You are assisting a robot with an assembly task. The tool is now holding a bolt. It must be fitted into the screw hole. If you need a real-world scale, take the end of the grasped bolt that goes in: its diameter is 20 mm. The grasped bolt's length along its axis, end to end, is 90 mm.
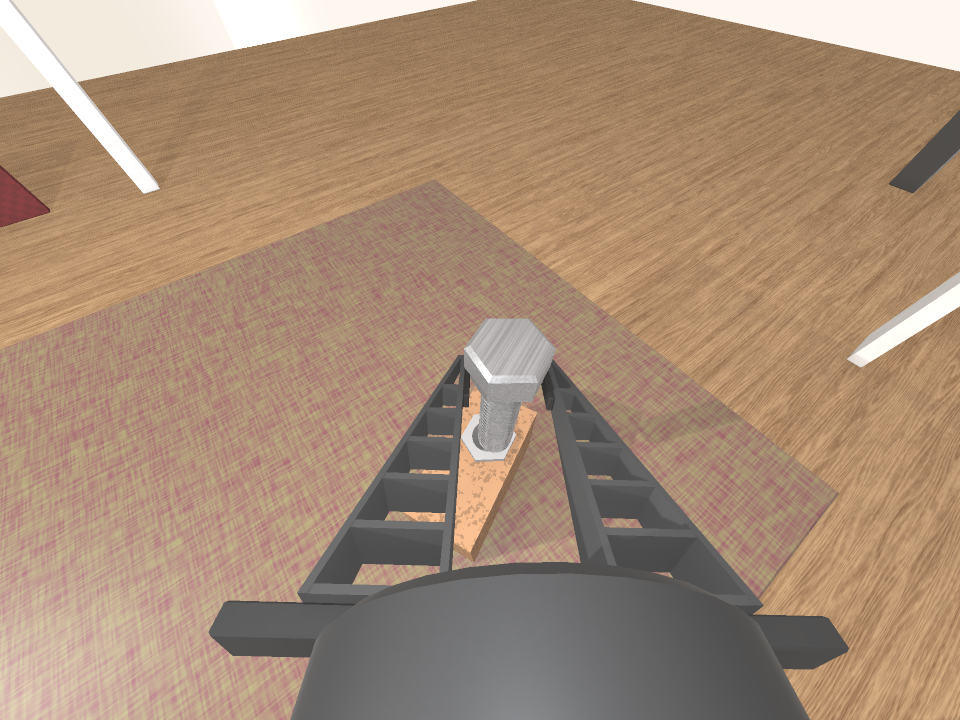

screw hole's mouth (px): (488, 435)
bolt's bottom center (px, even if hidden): (494, 437)
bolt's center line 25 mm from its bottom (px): (497, 418)
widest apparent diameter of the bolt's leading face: 31 px
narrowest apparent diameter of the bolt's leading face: 28 px
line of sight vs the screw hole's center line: 22 deg
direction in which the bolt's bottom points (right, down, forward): [-0.04, 0.57, 0.82]
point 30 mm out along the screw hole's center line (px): (488, 415)
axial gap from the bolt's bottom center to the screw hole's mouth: 15.2 mm
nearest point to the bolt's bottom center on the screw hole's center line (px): (488, 426)
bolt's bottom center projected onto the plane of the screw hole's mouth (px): (494, 446)
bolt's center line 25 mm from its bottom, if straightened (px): (495, 419)

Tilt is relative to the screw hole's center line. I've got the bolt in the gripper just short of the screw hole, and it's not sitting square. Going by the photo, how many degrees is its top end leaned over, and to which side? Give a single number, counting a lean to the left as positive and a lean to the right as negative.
-3°

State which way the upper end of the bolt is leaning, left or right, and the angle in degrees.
Right, 3 degrees

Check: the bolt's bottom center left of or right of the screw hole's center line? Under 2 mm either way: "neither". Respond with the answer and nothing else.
right

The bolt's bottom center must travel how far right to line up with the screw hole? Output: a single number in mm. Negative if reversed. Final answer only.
-3.7

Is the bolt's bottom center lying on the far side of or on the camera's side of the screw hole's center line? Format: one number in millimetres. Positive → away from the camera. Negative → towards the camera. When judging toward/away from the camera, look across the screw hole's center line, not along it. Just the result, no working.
-7.0
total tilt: 3 deg
